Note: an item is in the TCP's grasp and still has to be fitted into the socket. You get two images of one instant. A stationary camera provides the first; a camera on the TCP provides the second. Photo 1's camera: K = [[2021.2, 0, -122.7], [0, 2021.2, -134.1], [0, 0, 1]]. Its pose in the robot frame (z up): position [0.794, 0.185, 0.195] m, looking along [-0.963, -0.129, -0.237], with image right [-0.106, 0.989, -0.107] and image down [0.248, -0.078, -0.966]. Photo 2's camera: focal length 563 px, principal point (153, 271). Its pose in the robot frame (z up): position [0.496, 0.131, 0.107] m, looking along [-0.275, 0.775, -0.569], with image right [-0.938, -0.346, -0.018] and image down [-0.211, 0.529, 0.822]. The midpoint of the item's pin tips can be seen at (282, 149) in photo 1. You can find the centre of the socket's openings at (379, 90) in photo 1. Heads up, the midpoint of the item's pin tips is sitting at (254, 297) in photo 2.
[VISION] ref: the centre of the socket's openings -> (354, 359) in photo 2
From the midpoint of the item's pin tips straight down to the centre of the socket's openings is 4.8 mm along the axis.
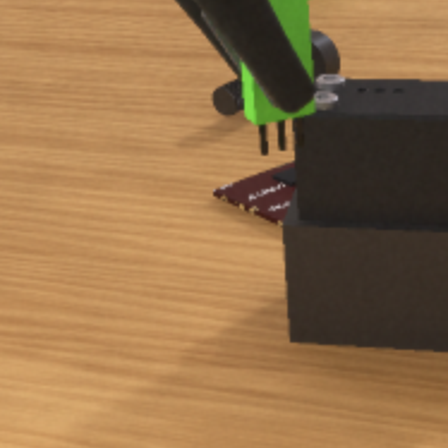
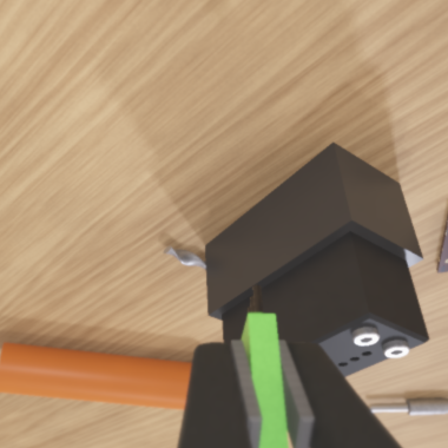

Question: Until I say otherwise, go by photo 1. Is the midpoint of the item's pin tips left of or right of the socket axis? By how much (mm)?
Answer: left, 18.4 mm

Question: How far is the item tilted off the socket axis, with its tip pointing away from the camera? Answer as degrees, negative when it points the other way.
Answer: +2

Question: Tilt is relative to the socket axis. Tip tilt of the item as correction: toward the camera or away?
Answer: As correction, the tip should be tilted 2° toward the camera.

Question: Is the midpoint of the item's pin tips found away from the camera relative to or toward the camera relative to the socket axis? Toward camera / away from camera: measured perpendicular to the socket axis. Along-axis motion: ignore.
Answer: toward

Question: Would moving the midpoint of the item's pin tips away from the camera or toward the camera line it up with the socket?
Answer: away

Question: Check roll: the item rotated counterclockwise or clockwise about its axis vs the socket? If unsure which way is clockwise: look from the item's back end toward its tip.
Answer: counterclockwise

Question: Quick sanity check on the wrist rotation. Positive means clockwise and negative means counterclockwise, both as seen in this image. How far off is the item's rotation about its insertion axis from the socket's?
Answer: -34°

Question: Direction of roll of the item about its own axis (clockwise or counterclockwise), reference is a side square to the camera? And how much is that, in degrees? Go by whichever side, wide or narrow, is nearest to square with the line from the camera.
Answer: counterclockwise, 24°
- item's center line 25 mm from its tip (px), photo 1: (273, 19)
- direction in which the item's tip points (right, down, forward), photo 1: [0.12, 0.96, 0.26]
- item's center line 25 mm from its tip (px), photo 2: (264, 433)
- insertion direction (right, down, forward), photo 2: [0.02, -0.82, 0.57]
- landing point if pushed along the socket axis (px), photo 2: (251, 275)
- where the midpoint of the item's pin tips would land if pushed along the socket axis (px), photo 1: (284, 174)
